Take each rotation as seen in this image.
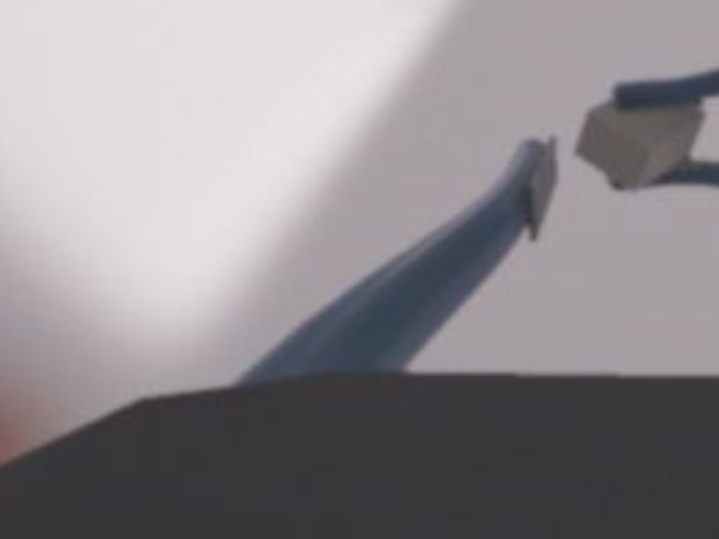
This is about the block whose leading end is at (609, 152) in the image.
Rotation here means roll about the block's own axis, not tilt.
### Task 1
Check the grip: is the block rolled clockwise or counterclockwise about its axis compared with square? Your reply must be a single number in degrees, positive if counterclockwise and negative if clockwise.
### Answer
-13.6
